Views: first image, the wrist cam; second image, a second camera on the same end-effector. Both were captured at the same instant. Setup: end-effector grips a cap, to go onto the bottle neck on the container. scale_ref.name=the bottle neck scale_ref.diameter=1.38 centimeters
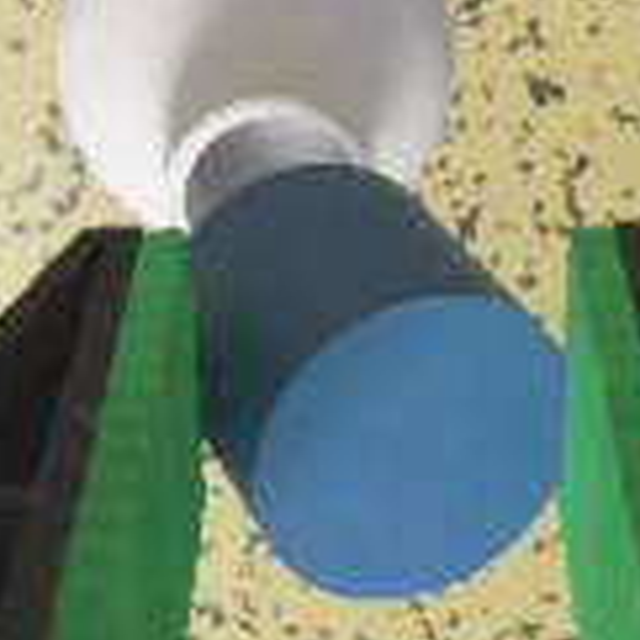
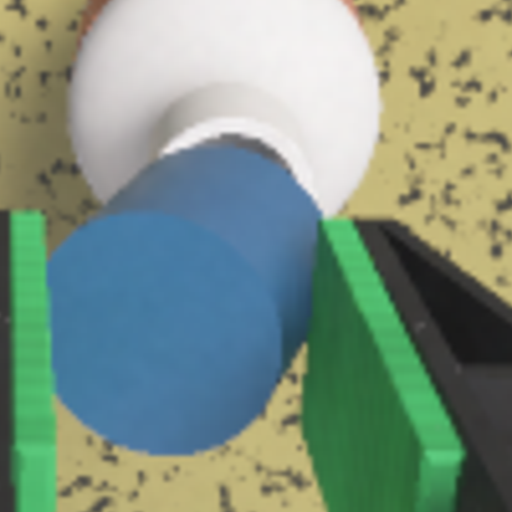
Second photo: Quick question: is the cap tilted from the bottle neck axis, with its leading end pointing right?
Yes
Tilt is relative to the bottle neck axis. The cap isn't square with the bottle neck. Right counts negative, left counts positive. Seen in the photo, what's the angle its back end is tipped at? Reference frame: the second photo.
16°
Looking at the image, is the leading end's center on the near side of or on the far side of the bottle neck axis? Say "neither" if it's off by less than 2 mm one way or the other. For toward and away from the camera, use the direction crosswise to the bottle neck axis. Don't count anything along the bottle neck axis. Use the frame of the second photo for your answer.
neither
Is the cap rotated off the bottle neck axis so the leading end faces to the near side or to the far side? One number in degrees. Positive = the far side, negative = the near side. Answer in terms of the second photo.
3
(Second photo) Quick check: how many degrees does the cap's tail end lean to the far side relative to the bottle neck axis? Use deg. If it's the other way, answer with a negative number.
-3
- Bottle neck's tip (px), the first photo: (272, 201)
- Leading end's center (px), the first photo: (304, 306)
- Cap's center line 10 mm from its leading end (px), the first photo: (369, 389)
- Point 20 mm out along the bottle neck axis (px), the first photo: (288, 352)
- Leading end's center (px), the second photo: (219, 257)
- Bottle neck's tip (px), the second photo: (230, 198)
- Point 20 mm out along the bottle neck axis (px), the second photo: (237, 290)
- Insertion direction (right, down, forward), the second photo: [0.09, -0.39, 0.92]
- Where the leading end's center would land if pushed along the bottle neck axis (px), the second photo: (215, 194)
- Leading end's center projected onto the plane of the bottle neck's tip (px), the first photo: (291, 204)
